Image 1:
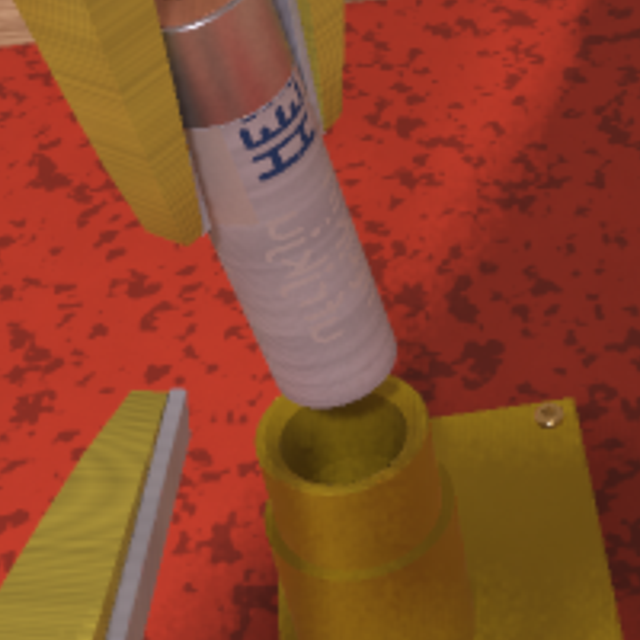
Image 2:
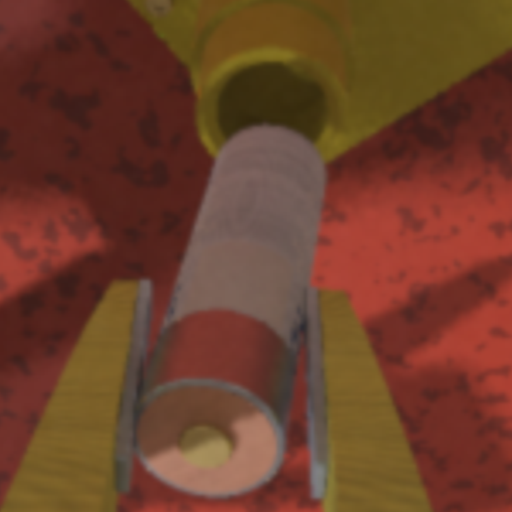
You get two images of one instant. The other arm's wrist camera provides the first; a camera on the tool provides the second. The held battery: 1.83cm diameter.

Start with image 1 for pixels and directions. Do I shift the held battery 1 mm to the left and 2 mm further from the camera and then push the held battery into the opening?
Not yet. Tilt the held battery's back end 6.8° to the right, pivoting on its tip. Then make that move, and slide it straight in.
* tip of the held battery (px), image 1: [336, 361]
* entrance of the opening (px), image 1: [341, 427]
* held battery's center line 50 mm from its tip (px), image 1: [223, 87]
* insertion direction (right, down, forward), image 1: [0.09, 0.71, 0.70]
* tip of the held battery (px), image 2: [270, 174]
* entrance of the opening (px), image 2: [272, 117]
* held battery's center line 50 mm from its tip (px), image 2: [225, 362]
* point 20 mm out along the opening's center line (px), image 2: [271, 180]
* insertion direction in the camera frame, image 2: [0.00, -0.61, 0.79]
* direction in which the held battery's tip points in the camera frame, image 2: [0.10, -0.55, 0.83]
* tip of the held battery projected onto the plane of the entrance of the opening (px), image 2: [271, 128]
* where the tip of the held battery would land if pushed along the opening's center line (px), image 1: [352, 432]
